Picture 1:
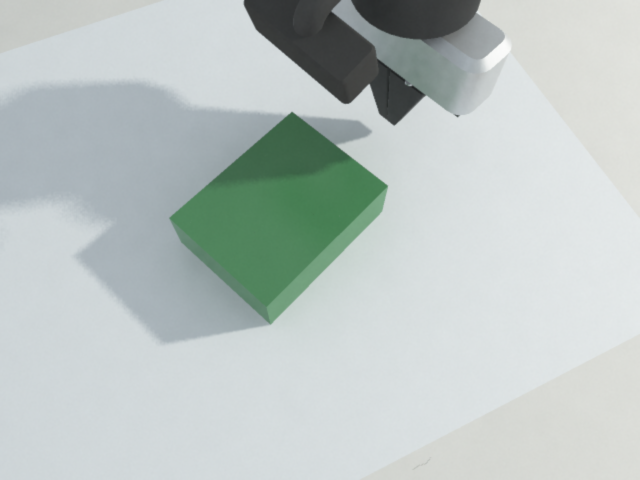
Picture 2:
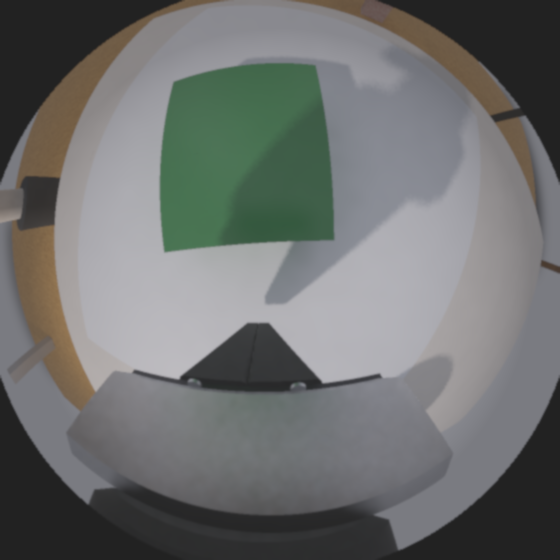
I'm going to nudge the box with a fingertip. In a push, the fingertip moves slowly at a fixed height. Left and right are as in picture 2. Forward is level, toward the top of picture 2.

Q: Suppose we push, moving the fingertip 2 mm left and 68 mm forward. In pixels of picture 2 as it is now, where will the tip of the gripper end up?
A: (250, 213)

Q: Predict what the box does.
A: It slides along with almost no turn.

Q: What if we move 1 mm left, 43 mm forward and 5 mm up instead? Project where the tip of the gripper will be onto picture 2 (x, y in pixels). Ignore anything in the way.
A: (253, 259)

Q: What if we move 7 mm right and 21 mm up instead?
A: (268, 345)
